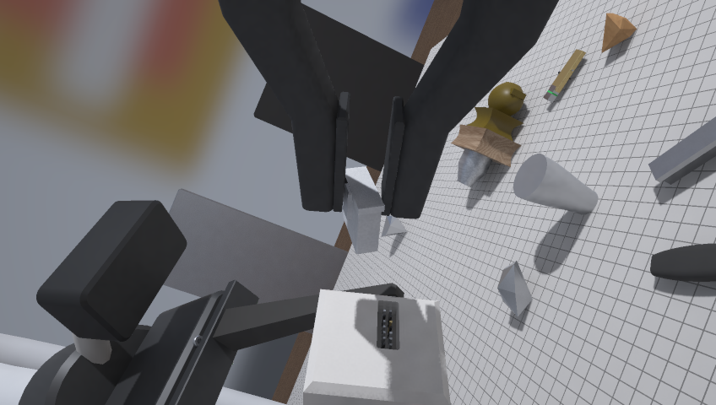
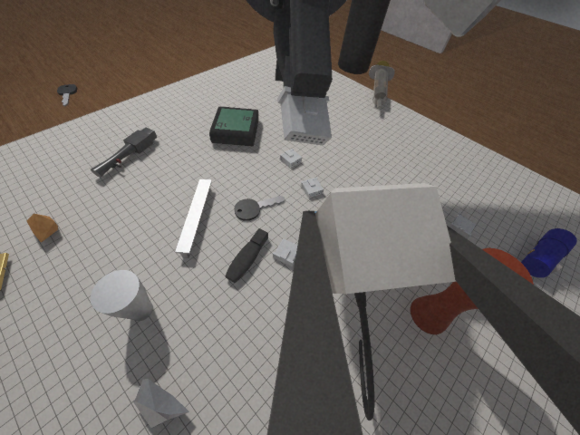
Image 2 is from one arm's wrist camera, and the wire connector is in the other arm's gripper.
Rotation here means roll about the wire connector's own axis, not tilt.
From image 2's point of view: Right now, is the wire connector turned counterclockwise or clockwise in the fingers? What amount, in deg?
clockwise, 17°

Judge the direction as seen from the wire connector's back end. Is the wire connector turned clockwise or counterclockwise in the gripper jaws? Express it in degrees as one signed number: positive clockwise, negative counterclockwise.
-17

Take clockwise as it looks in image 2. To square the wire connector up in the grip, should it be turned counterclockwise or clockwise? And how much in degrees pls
counterclockwise, 17°

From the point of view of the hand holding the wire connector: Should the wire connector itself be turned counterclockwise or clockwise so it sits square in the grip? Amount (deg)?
clockwise, 17°
